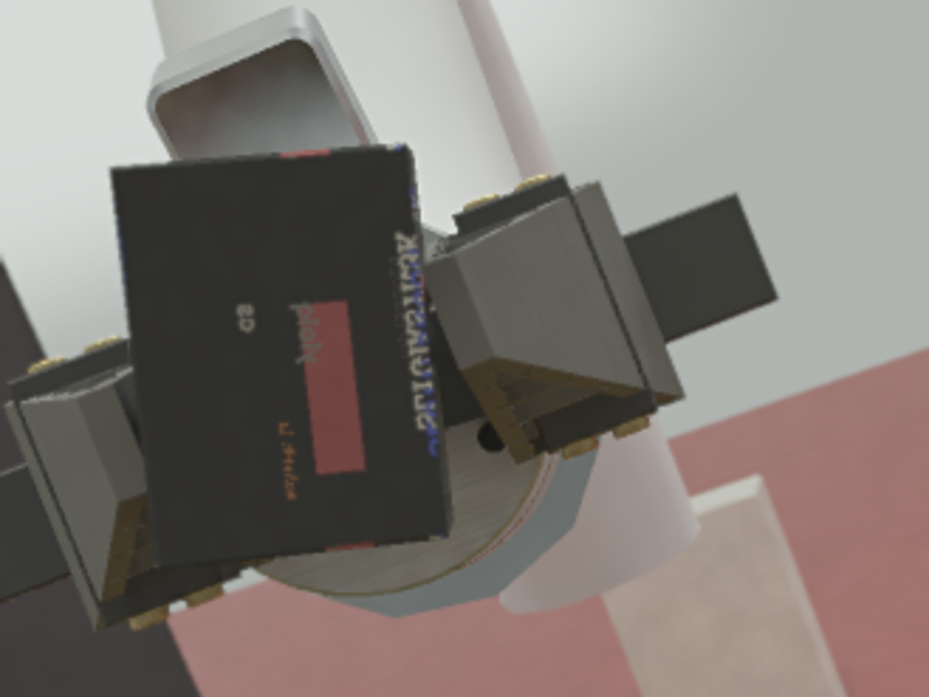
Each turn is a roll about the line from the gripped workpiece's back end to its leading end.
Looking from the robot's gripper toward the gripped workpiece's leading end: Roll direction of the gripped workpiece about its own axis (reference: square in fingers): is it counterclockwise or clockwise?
counterclockwise
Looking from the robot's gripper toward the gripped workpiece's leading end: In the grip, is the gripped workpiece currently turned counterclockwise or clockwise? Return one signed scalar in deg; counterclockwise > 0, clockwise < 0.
16
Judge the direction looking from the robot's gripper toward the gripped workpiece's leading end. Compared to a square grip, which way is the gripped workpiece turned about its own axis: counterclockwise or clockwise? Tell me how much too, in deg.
16 degrees counterclockwise
